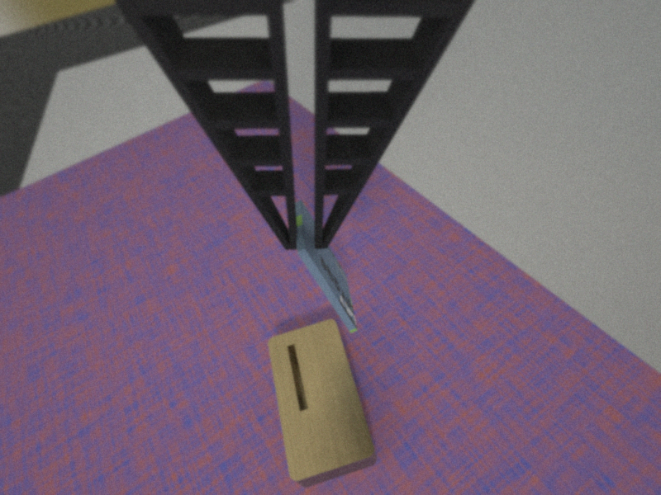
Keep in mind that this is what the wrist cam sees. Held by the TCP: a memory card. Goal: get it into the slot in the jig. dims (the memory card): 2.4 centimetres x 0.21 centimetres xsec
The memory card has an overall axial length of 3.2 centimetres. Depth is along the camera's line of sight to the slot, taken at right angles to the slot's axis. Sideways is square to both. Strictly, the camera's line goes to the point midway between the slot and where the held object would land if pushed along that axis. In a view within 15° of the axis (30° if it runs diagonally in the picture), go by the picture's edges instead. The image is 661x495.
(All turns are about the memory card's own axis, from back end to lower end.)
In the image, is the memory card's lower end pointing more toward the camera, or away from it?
Away
